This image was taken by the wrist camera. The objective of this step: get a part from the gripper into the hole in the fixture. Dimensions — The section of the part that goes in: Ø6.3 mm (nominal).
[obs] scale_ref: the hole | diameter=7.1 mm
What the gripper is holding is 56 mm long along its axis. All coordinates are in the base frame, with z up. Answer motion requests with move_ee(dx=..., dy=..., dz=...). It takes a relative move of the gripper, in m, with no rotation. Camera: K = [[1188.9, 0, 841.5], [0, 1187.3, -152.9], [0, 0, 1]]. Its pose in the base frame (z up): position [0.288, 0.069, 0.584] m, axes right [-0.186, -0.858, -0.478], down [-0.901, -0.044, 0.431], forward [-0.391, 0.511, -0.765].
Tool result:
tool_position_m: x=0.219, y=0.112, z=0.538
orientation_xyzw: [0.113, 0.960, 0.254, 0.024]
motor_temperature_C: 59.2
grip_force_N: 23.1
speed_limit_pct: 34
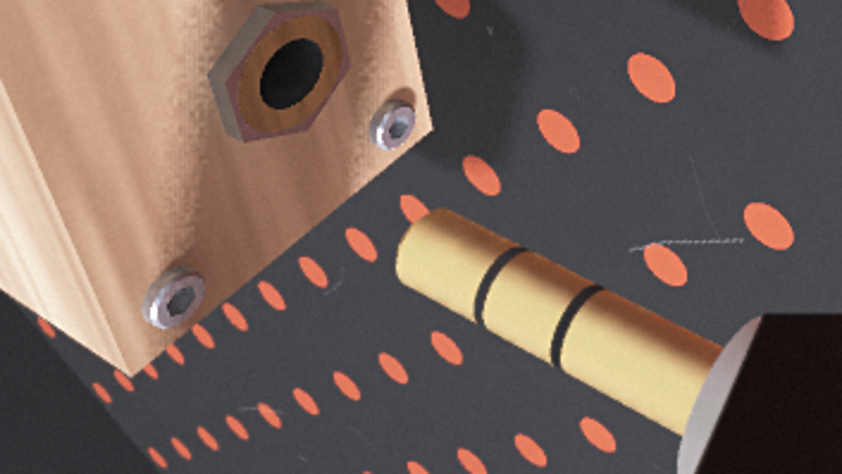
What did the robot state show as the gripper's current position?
x=0.219, y=0.112, z=0.538
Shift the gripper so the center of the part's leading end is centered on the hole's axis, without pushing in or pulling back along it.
move_ee(dx=0.000, dy=0.000, dz=-0.009)
